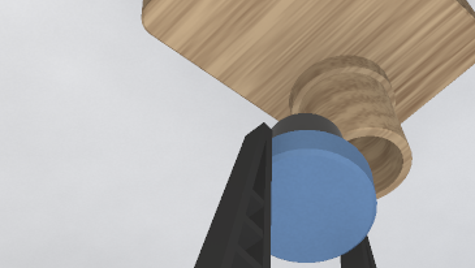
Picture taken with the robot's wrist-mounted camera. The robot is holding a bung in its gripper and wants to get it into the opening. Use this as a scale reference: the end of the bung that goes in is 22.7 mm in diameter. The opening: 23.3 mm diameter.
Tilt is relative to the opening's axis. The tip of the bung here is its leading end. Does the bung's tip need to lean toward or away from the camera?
It needs to lean toward the camera.
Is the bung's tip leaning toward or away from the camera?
It's leaning away from the camera.
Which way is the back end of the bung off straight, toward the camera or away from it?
Toward the camera, by 11°.
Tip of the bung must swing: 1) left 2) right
1
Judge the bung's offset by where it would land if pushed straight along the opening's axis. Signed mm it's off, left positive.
13 mm
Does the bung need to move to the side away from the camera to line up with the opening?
Yes
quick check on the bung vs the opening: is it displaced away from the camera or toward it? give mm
toward the camera, 17 mm
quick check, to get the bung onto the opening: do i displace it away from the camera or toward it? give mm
away from the camera, 17 mm
